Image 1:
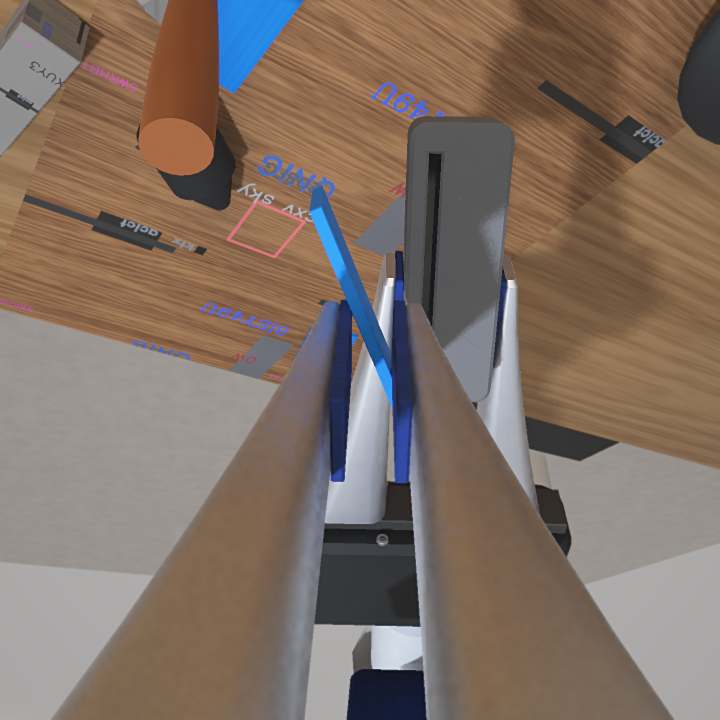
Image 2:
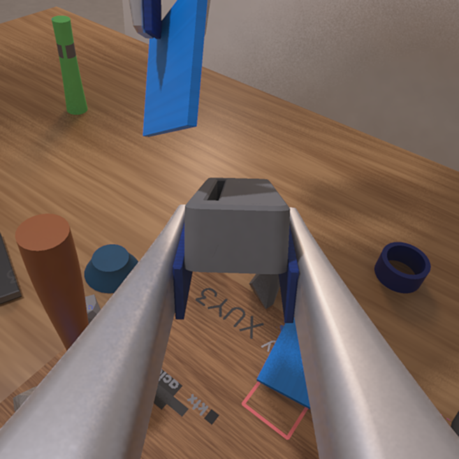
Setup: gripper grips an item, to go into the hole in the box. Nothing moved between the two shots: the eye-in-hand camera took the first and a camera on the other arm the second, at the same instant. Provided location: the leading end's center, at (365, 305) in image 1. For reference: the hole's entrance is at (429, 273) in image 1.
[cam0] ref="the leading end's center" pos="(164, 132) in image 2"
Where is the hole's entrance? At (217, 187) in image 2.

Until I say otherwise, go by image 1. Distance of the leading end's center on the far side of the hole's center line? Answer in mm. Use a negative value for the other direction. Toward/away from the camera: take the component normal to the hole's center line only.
1
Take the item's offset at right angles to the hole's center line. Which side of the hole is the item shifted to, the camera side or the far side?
The far side, 1 mm.
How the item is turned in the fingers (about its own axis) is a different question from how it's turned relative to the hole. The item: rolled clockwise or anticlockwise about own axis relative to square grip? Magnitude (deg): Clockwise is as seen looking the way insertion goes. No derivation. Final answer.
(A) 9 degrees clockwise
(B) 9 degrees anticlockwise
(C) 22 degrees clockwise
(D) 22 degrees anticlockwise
D
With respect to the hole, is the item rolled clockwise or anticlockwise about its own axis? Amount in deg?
22 degrees anticlockwise
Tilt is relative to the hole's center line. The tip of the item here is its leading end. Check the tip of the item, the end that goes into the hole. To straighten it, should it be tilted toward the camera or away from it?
Toward the camera
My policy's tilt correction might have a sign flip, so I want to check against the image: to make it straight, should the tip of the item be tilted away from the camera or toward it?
The tip should be tilted toward the camera.
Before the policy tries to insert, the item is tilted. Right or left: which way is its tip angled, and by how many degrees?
Left, 4 degrees
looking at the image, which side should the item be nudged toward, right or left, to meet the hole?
right
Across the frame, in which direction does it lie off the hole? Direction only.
left
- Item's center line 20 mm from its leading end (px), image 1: (370, 328)
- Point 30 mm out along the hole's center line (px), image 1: (438, 311)
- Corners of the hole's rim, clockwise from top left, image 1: (429, 154), (441, 154), (429, 378), (418, 377)
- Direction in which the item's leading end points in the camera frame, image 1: [-0.05, -0.35, 0.94]
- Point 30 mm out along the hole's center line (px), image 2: (219, 94)
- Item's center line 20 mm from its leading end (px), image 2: (169, 68)
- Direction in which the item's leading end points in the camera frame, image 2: [-0.10, 0.99, 0.13]
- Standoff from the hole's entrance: 18 mm
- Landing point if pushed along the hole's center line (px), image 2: (164, 186)
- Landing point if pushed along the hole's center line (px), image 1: (366, 283)
